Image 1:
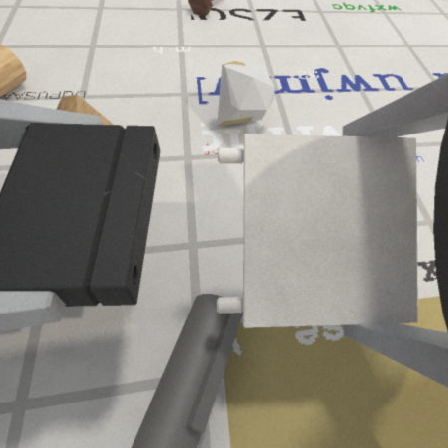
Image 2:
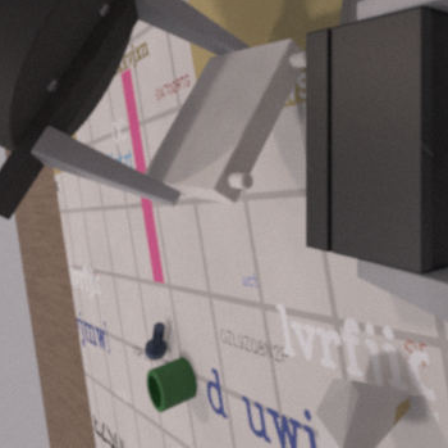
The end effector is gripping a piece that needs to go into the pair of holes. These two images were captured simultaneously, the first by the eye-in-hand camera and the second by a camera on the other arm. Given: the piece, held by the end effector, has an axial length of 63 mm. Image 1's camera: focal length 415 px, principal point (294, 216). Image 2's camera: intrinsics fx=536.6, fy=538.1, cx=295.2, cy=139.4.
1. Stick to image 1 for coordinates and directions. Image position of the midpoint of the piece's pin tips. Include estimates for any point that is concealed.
(217, 230)
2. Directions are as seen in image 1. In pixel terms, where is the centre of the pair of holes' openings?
(146, 207)
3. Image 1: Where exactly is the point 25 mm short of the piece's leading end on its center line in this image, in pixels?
(297, 229)
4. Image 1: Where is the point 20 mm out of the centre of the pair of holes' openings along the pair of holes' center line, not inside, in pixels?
(212, 207)
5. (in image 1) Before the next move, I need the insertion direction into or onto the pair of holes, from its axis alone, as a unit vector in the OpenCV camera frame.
[-0.99, 0.00, -0.11]
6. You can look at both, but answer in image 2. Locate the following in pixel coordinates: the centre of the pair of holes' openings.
(321, 139)
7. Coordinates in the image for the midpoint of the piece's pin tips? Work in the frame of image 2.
(279, 117)
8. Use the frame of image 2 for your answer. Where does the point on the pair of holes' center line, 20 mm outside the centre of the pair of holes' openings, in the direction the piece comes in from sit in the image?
(278, 139)
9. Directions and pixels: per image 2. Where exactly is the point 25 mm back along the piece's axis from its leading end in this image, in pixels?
(236, 119)
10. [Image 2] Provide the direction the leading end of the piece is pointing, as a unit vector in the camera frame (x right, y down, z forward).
[0.63, 0.00, -0.77]
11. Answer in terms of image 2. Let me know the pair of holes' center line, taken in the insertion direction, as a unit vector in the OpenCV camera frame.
[0.63, 0.00, -0.77]
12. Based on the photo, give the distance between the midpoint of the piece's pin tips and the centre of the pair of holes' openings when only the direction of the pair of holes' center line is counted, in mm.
21.7
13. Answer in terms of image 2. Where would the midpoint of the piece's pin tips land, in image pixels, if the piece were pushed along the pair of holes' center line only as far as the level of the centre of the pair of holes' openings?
(326, 114)
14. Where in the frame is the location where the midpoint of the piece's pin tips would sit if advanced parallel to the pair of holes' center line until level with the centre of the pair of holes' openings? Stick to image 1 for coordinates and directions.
(144, 230)
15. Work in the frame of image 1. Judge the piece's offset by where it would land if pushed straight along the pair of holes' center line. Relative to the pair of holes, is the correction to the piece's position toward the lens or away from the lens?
Away from the lens
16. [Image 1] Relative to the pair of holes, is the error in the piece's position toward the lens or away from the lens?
Toward the lens
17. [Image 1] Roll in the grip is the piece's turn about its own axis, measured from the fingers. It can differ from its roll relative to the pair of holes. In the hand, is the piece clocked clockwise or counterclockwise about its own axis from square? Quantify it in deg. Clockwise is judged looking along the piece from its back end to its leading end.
0°
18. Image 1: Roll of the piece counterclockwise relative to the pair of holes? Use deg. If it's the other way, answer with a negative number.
32
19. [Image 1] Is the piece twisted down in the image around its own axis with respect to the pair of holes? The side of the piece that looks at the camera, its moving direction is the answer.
Yes
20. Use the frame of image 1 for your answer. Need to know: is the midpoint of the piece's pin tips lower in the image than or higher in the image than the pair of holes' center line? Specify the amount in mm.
6.9 mm lower
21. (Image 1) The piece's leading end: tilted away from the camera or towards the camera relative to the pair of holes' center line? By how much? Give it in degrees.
0°
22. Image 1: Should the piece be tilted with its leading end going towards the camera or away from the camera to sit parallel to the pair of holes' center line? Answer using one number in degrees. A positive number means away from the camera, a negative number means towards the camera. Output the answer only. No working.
0
